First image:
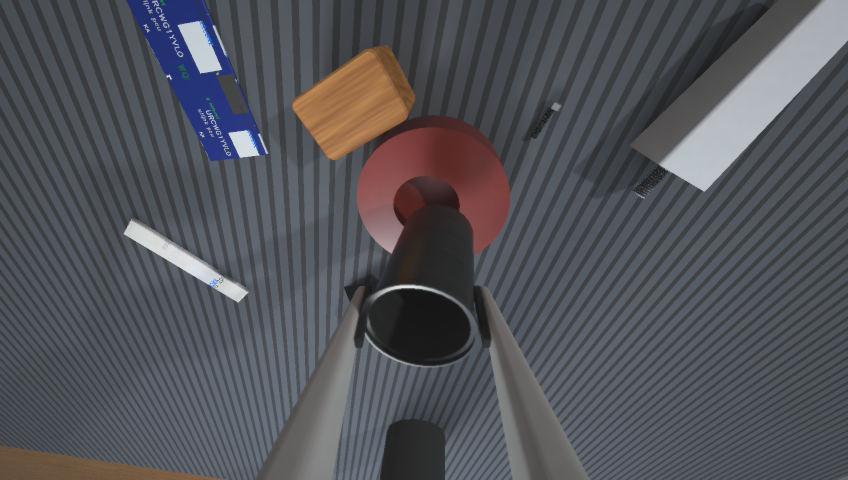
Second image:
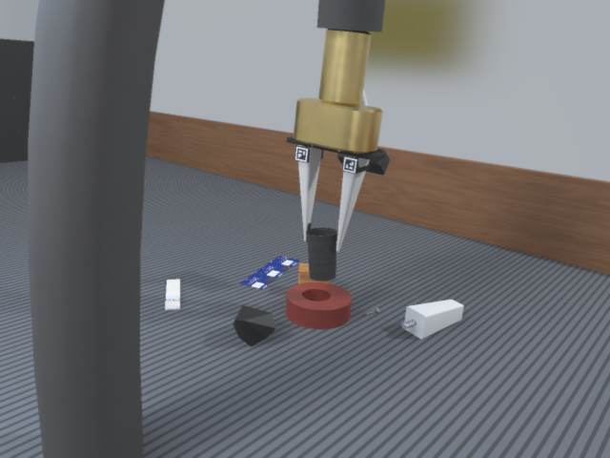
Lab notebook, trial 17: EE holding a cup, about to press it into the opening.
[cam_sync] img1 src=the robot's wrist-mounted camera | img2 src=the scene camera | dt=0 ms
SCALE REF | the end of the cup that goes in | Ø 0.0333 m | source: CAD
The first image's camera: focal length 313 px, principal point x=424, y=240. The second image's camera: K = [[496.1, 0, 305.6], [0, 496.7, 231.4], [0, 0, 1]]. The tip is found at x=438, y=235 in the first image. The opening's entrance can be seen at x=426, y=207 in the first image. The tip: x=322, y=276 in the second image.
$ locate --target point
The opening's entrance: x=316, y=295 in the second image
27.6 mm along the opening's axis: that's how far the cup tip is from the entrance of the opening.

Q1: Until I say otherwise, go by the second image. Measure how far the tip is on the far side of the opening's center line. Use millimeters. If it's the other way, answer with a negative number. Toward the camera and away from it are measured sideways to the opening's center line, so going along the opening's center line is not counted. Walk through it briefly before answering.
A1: The second image: tip at x=322, y=276, opening at x=316, y=295
The first image: tip at x=438, y=235, opening at x=426, y=207
Let g be the gap along the axis, d the offset away from the second image's camera, and s the offset to the right in the second image
s ≈ 6.2 mm
In the second image it looks 23.4 mm out along the axis: 0.91 g + 0.42 d = 23.4
In the first image it looks 12.8 mm out along the axis: 0.47 g - 0.73 d - 0.49 s = 12.8
Solving: g = 27.5 mm, d = -4.0 mm
Answer: -4.0
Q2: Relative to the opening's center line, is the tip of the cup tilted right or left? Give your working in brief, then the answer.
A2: Tip at x=322, y=276
50 mm back along its center line: x=321, y=237
If it were straight, that would be at x=325, y=238
The difference has a component of 3.3 px left
At about 0.82 px/mm, that's 3.3 / 0.82 = 4.0 mm
Its back end leans asin(4.0 / 50) = 5° that way, so its tip points right
Answer: right
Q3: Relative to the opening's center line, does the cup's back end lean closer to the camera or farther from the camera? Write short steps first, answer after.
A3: If it were straight, the cup would be seen about 68° from end-on
It's seen about 70° from end-on
Its back end leans 70 - 68 = 2° farther from the camera, so its tip points closer to the camera
Answer: farther
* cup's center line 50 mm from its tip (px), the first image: x=421, y=313
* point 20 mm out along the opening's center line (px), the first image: x=424, y=226
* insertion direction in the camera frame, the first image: [0.06, -0.56, 0.83]
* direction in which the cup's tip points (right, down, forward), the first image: [0.15, -0.55, 0.82]
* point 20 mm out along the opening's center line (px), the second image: x=317, y=280
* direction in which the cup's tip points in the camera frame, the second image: [0.03, 0.97, 0.25]
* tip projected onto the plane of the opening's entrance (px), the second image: x=321, y=296
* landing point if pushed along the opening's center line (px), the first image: x=439, y=208
